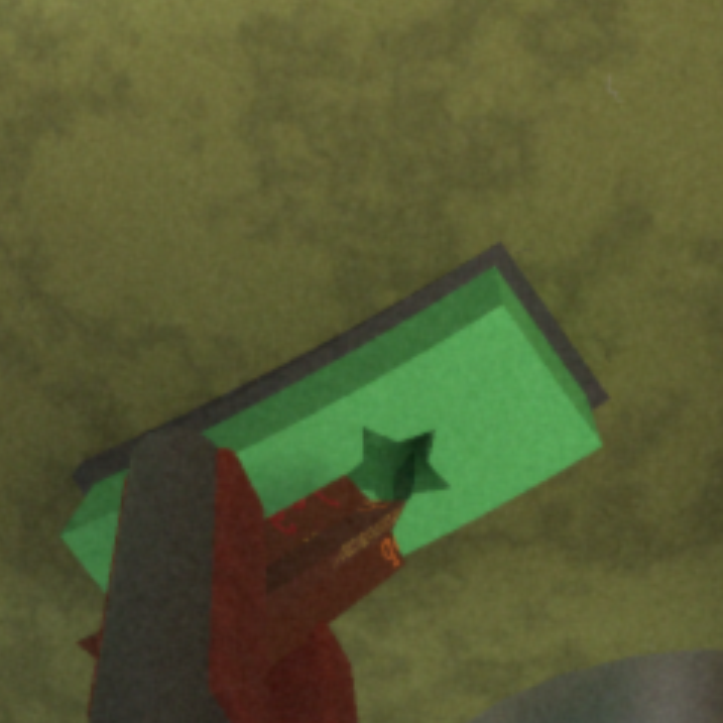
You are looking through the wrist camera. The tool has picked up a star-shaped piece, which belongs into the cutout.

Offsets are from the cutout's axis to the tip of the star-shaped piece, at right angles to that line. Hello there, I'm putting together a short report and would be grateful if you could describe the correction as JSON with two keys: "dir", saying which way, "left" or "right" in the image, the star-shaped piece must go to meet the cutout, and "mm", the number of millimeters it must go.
{"dir": "right", "mm": 4}

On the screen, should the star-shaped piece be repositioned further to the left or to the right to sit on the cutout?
It should be repositioned further to the right.

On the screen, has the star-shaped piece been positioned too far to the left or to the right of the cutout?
It has been positioned too far to the left.

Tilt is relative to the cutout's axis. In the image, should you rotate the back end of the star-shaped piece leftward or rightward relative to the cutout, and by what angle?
Rightward, 23°

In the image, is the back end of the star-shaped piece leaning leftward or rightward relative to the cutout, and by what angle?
Leftward, 23°

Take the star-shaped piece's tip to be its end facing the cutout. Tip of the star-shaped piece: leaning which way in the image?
Right

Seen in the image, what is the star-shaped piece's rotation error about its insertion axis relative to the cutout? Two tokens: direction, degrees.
clockwise 12

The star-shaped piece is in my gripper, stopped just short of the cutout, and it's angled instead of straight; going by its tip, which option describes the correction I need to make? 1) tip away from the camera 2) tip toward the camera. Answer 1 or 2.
2

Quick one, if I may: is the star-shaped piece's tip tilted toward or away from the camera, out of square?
Away

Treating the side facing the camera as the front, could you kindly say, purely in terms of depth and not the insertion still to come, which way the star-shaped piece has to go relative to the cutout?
Toward the front

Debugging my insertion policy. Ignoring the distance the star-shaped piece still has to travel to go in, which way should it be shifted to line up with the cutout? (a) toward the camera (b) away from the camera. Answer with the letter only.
a

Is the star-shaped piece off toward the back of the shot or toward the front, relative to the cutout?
Toward the back
